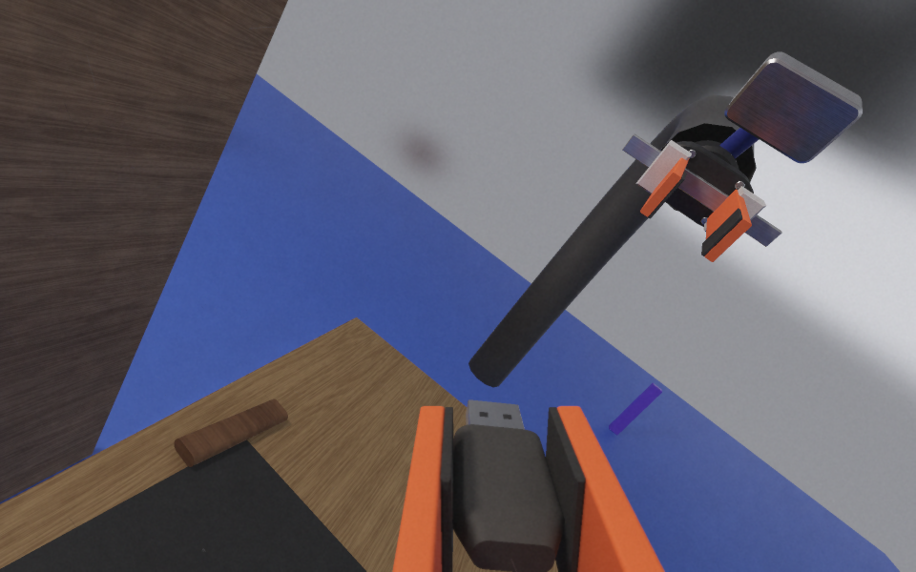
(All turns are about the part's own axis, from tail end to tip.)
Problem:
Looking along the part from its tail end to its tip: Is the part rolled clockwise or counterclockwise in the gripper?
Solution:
Clockwise
